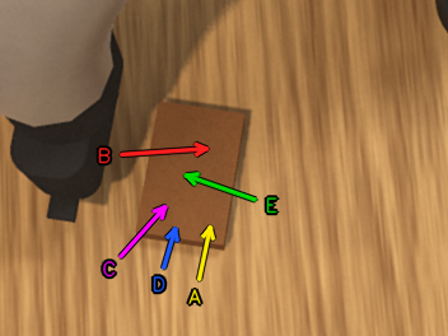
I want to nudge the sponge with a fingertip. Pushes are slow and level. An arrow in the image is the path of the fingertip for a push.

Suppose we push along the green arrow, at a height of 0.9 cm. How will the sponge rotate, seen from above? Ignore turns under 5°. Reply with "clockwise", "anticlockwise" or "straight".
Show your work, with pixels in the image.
The push goes from [254, 199] to [186, 175].
In the image, it goes mostly left.
The center of mass is at [191, 176].
The push's line passes through the center of mass.
Pushing left, through the center of mass, slides it with almost no turn.
Answer: straight
